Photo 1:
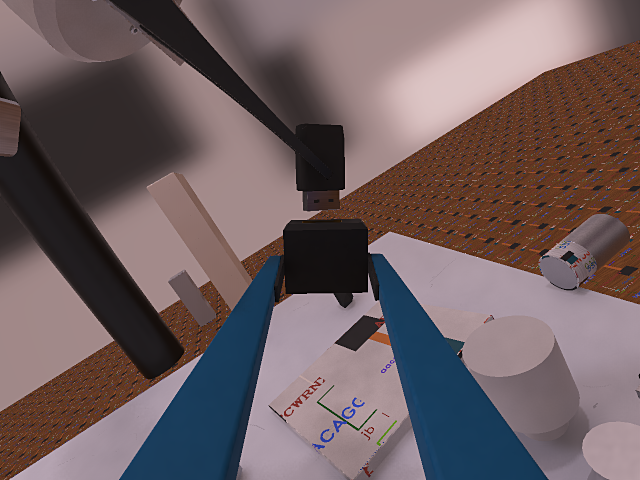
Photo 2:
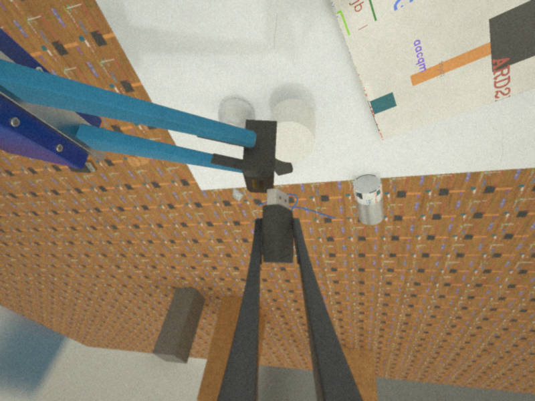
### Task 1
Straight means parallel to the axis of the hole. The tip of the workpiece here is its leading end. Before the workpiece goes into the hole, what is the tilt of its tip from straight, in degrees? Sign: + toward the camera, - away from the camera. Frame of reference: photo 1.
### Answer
+3°
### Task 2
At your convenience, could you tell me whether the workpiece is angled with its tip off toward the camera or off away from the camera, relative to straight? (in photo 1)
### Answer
Toward
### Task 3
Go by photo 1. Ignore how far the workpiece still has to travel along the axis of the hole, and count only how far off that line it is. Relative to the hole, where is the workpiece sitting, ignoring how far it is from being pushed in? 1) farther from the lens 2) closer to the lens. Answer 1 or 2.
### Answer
1
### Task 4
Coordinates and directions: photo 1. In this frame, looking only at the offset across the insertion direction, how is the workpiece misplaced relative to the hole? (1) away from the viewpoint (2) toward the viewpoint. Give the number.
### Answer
1
